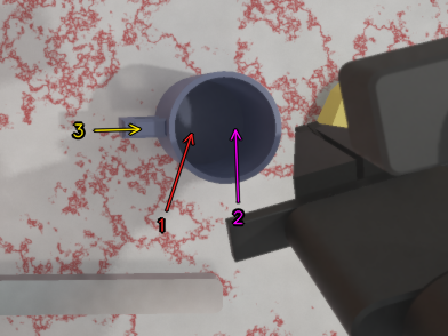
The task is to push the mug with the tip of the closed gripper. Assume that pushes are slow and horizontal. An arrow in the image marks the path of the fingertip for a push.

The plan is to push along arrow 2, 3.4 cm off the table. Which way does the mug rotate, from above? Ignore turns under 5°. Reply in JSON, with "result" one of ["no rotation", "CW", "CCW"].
{"result": "CCW"}
